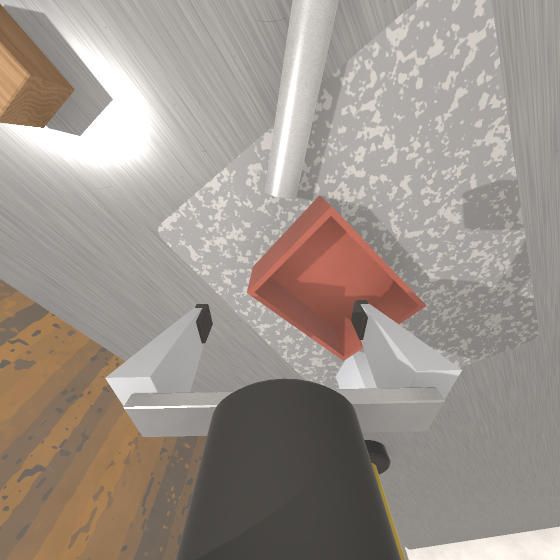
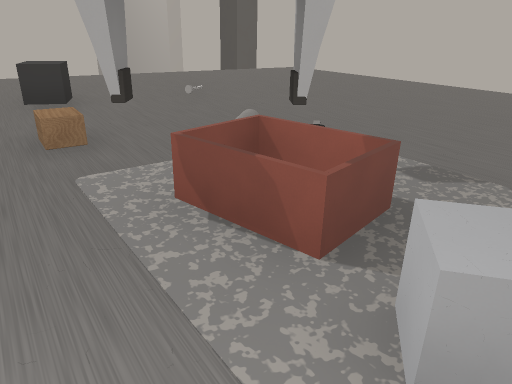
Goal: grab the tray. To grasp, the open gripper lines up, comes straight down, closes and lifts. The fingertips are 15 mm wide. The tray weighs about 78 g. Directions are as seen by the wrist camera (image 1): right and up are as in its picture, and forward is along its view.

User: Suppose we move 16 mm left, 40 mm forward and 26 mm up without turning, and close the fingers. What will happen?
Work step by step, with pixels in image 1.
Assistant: Open fingertips: (206, 276) and (317, 273)
Their height above the table: 15 mm
Way in: clear.
The fingers overlap it by 28 mm from their tips.
Width at the pads: 18 mm
Once gripped, the pads press on it about 25° from head-on.
Weight: about 78 g
Center of mass: (331, 281), 63 mm horizontally from the middle of where it's gripped
The pads can hold that.
Answer: It's held firmly, and lifts cleanly.

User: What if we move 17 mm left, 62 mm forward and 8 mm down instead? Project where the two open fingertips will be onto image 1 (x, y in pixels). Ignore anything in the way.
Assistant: (214, 312) and (312, 309)

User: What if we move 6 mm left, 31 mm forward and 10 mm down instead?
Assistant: (215, 320) and (332, 318)
